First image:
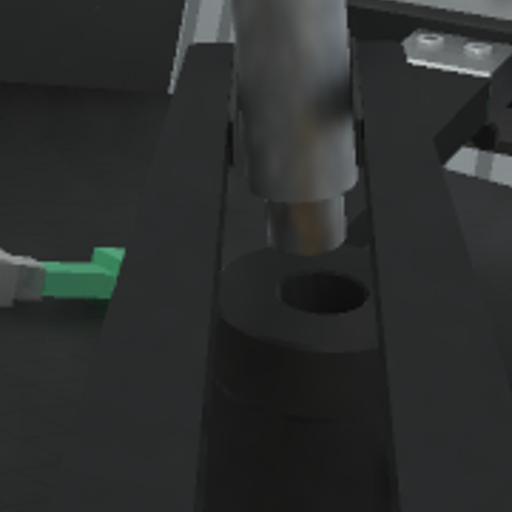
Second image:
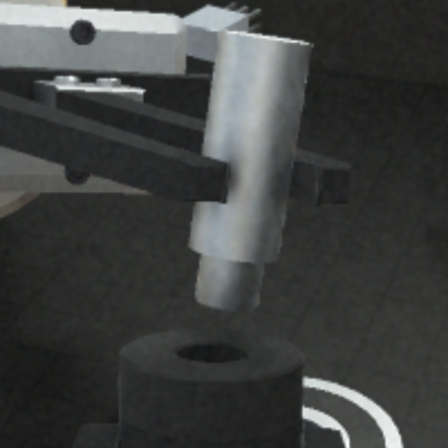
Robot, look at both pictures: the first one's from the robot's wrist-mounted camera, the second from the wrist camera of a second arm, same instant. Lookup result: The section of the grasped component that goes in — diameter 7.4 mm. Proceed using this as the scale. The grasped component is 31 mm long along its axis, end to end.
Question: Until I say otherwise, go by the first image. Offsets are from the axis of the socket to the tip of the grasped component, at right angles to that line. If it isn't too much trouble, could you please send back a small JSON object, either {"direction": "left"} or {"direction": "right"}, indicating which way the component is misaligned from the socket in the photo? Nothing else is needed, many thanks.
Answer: {"direction": "left"}

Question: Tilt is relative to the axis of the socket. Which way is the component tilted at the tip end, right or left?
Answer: Right

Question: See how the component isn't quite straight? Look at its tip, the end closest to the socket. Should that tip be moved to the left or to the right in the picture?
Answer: Left
